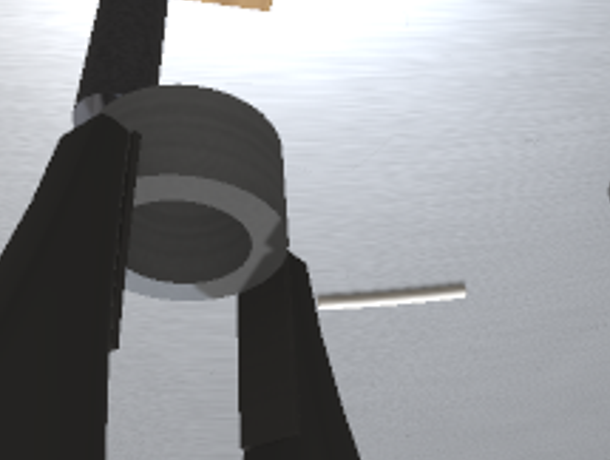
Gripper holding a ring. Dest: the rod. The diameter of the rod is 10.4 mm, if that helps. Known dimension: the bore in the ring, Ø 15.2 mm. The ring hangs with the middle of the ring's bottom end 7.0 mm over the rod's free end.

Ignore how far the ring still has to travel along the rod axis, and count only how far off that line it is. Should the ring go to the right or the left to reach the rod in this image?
The left
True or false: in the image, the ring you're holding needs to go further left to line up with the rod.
True
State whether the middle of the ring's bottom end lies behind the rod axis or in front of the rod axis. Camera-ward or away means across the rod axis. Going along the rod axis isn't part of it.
in front
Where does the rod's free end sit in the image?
[112, 123]
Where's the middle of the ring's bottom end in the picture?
[183, 154]
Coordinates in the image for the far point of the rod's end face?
[111, 150]
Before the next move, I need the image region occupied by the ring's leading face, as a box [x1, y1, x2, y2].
[86, 82, 282, 214]
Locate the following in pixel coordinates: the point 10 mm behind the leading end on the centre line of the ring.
[179, 222]
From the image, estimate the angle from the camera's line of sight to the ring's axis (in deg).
48
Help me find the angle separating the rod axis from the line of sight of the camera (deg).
46
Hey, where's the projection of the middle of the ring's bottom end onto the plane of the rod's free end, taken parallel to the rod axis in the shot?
[186, 112]
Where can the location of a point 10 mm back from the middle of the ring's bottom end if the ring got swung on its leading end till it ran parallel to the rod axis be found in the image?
[179, 222]
